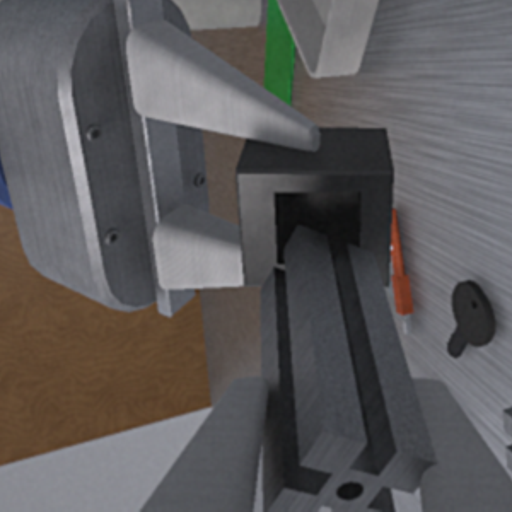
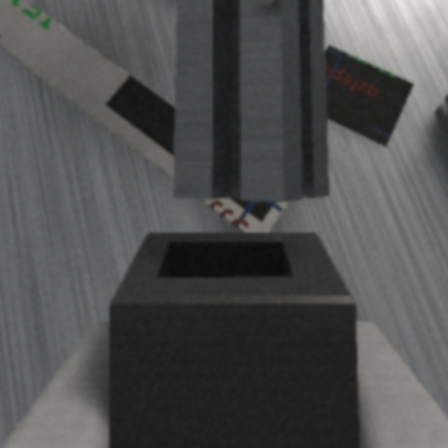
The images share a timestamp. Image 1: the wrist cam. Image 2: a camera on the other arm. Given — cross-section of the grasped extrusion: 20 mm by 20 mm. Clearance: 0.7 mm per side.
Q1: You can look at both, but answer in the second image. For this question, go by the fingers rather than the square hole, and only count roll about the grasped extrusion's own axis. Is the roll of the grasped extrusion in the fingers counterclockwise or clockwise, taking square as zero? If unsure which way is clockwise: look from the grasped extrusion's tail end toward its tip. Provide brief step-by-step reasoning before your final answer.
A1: Across its tip, its midline runs from [204, 195] to [308, 198]
Square in the fingers, that would run from [196, 196] to [312, 197]
So it's rolled about 28° clockwise
Answer: Clockwise
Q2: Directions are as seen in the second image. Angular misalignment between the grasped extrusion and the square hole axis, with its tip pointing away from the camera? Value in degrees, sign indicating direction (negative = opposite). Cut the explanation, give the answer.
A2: -8
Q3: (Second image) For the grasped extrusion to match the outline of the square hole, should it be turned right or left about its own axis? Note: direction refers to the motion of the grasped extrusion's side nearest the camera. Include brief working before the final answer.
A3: Across its tip, its midline runs from [204, 195] to [308, 198]
Matched to the square hole, that would run from [196, 196] to [312, 197]
So it's rolled about 28° left
Answer: Right
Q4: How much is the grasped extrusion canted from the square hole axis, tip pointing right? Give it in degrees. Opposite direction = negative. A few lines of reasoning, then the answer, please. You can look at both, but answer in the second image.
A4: Tip at [254, 197]
30 mm back along its center line: [252, 25]
If it were straight, that would be at [251, 22]
The difference has a component of 1.6 px right
At about 5.61 px/mm, that's 1.6 / 5.61 = 0.3 mm
Its tail end leans asin(0.3 / 30) = 1° that way, so its tip points left
Answer: -1
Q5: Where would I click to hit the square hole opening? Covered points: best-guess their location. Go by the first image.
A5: [317, 229]
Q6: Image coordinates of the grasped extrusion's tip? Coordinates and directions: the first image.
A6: [316, 271]
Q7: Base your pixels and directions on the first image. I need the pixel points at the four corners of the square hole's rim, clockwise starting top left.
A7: [273, 191], [361, 192], [359, 264], [276, 264]
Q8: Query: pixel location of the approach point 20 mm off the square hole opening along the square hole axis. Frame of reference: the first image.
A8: [314, 281]
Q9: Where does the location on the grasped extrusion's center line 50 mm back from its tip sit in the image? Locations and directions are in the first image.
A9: [347, 472]
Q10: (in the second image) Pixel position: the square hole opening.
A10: [225, 257]
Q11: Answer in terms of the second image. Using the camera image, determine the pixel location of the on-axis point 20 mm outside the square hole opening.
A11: [224, 139]
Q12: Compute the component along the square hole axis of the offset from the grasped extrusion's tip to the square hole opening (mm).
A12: 10.2 mm
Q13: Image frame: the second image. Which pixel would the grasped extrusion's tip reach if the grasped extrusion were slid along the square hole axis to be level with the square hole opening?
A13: [254, 257]
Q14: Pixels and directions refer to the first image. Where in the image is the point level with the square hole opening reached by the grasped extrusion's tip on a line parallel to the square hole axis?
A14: [318, 246]
